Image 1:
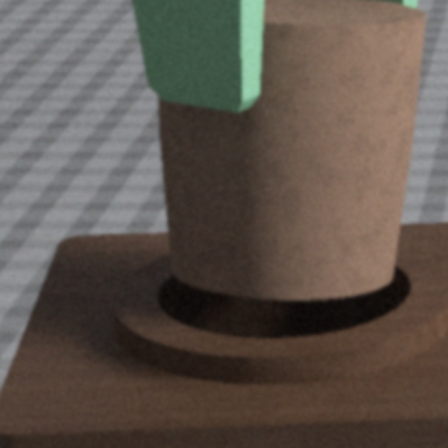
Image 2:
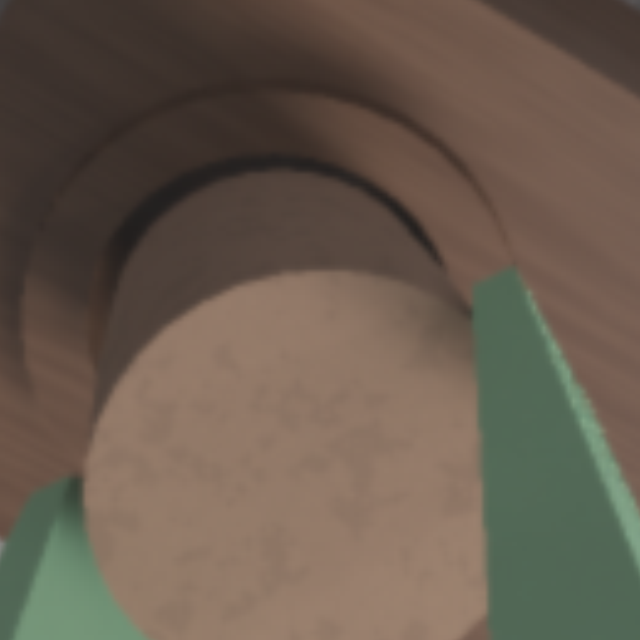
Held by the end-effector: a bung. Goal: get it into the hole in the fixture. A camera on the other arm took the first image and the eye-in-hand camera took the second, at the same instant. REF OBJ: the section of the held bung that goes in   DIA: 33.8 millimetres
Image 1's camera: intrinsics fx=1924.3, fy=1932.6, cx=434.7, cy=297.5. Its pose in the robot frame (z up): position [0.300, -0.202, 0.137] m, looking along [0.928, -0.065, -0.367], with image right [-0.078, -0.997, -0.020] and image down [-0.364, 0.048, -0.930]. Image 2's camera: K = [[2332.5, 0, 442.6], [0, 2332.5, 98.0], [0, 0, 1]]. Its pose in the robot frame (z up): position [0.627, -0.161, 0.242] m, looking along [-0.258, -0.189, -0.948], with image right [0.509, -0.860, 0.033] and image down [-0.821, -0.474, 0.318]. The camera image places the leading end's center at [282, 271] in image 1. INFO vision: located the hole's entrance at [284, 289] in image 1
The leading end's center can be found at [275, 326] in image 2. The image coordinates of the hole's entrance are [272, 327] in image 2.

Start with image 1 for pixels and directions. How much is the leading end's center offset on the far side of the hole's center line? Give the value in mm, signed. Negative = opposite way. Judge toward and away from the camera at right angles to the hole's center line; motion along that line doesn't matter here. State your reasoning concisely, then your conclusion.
Image 1: leading end at [282, 271], hole at [284, 289]
Image 2: leading end at [275, 326], hole at [272, 327]
Let g be the gap along the axis, d the offset away from image 1's camera, and s the offset to the right in image 1
s ≈ -0.2 mm
In image 1 it looks 2.5 mm out along the axis: 0.93 g + 0.36 d = 2.5
In image 2 it looks -0.1 mm out along the axis: 0.41 g - 0.83 d + 0.37 s = -0.1
Solving: g = 2.2 mm, d = 1.1 mm
=> 1.1

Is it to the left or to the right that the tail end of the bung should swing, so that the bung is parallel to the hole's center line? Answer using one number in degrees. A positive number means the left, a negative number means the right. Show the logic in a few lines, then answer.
Leading end at [282, 271]
30 mm back along its center line: [289, 50]
If it were straight, that would be at [271, 55]
The difference has a component of 18.6 px to the right
At about 7.63 px/mm, that's 18.6 / 7.63 = 2.4 mm
Its tail end leans asin(2.4 / 30) = 5° that way, so its leading end points to the left
=> 5

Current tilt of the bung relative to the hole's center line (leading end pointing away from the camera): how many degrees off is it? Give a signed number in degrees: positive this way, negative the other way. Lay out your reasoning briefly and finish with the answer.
If it were straight, the bung would be seen about 69° from end-on
It's seen about 76° from end-on
Its tail end leans 76 - 69 = 7° further from the camera, so its leading end points nearer to the camera
=> -7
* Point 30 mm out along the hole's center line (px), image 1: [273, 74]
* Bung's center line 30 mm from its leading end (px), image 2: [309, 458]
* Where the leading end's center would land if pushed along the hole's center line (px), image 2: [276, 316]
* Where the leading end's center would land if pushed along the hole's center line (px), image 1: [283, 286]
